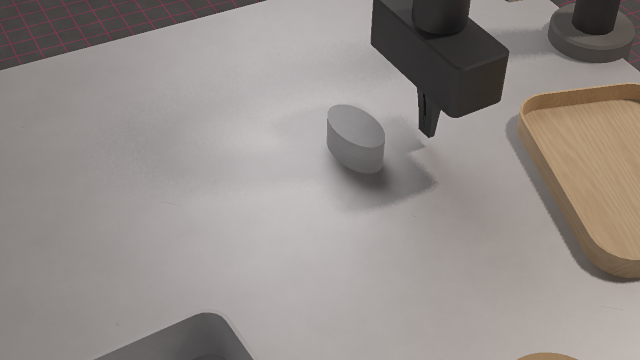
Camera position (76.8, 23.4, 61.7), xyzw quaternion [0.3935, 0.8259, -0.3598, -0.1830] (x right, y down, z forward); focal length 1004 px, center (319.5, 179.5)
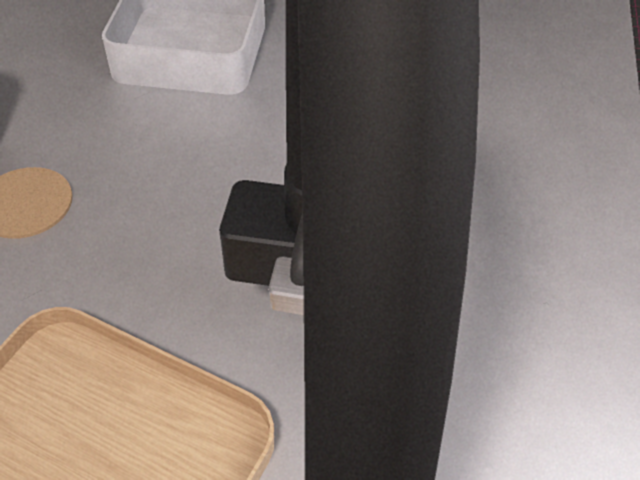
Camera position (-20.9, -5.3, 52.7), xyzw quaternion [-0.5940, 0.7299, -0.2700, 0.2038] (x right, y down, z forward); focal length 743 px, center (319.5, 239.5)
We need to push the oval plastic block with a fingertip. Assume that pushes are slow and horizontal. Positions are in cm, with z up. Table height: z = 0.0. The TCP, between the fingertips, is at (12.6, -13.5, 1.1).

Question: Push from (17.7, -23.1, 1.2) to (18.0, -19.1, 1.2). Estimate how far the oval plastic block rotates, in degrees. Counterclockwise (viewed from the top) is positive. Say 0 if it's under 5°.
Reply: 0
